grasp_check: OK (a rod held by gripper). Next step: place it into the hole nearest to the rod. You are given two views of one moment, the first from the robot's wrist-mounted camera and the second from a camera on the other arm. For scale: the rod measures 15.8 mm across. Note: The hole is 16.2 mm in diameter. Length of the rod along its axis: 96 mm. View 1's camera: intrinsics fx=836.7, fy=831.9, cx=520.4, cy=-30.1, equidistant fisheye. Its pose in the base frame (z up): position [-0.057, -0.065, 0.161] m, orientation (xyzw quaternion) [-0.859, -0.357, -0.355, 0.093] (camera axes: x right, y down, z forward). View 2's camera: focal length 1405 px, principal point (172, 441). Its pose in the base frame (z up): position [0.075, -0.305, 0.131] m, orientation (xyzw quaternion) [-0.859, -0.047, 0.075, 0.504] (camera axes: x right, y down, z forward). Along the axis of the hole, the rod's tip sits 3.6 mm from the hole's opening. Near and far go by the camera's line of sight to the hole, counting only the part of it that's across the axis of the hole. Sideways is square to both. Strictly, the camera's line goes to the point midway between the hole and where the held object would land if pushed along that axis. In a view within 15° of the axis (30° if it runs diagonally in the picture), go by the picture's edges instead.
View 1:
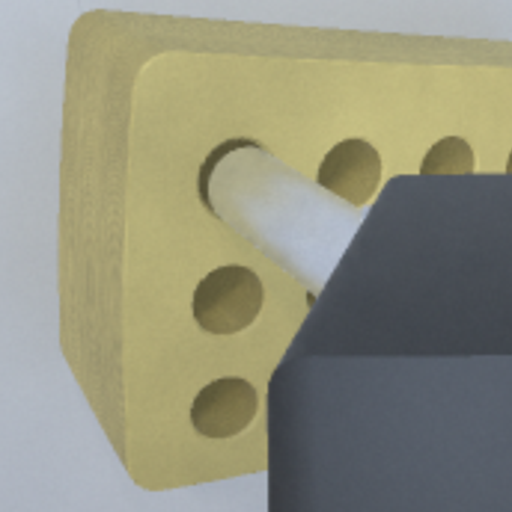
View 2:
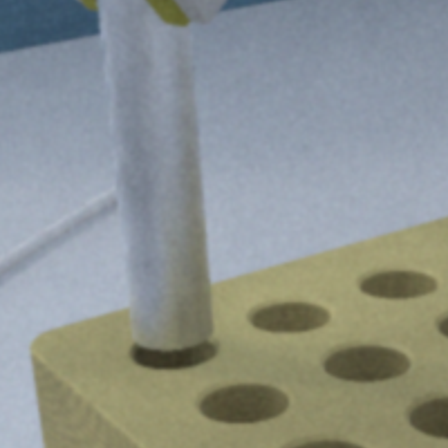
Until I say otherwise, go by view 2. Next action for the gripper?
It's lined up and straight, so push it straight in.
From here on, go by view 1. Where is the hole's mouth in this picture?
(238, 180)
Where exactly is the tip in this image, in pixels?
(245, 185)
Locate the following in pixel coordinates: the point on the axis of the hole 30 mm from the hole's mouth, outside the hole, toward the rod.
(311, 233)
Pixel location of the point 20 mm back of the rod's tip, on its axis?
(293, 220)
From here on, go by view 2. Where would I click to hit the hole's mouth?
(174, 349)
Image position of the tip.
(173, 332)
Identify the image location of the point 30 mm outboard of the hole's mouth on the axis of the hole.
(161, 202)
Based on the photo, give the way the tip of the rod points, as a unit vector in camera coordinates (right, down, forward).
[0.08, 0.87, 0.48]
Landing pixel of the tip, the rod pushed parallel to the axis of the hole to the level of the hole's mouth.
(174, 349)
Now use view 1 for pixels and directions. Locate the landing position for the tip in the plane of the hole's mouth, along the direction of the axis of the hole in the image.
(238, 180)
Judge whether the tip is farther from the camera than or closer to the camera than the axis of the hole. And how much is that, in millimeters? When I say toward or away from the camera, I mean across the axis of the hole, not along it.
0.0 mm
